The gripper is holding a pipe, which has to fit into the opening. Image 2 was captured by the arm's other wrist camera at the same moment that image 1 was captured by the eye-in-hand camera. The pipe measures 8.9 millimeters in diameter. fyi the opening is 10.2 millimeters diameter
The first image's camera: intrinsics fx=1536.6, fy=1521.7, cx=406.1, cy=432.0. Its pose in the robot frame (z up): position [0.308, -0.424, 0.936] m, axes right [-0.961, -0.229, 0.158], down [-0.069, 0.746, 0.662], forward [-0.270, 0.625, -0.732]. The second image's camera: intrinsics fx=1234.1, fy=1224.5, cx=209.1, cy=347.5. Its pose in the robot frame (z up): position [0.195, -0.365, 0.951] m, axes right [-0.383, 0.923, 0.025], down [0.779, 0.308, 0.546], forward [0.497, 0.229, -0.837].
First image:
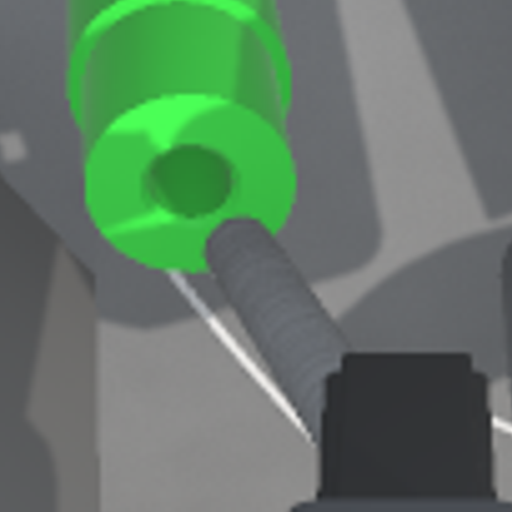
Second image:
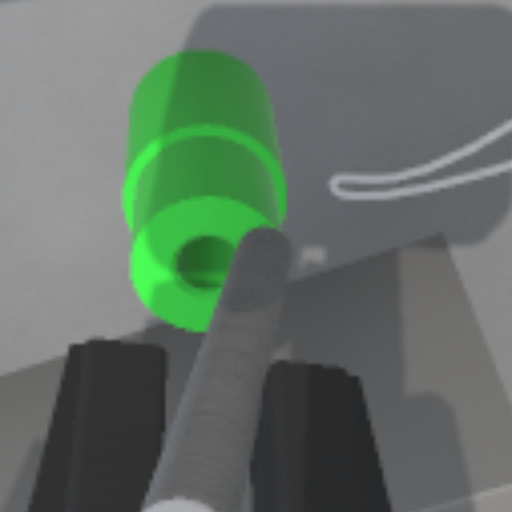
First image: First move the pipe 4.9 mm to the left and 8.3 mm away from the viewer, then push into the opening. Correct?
Not yet. That move goes the wrong way. Tilt the pipe's tail end 11° to the left and 10° away from the viewer, pivoting on its tip. Shift the pipe 4.9 mm to the left and 8.3 mm toward the viewer. Then slide it straight in.
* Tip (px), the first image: (239, 249)
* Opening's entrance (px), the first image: (191, 187)
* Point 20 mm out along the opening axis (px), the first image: (200, 284)
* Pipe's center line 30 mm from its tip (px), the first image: (309, 357)
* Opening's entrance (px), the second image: (208, 266)
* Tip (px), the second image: (264, 253)
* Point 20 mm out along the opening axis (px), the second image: (211, 331)
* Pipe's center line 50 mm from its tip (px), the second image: (232, 364)
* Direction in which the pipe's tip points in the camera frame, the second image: [0.12, -0.35, 0.93]
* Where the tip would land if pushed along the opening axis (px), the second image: (263, 246)
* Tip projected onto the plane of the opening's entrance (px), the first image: (237, 239)
